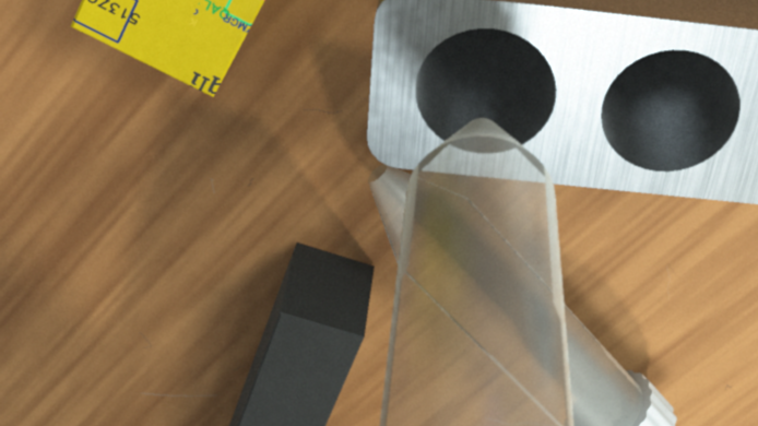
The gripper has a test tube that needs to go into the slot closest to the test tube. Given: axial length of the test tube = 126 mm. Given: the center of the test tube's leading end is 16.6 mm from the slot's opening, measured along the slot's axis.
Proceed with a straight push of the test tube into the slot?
Yes. It's lined up and straight, so push it straight in.
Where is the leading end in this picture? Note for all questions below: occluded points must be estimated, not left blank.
(481, 133)
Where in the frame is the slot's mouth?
(486, 93)
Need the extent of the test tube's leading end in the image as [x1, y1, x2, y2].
[464, 118, 498, 147]
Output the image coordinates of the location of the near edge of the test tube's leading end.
(482, 118)
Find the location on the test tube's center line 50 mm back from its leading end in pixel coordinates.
(479, 287)
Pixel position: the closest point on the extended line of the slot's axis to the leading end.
(485, 133)
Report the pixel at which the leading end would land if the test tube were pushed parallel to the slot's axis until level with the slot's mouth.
(482, 93)
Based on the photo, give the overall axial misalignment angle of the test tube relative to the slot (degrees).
0°
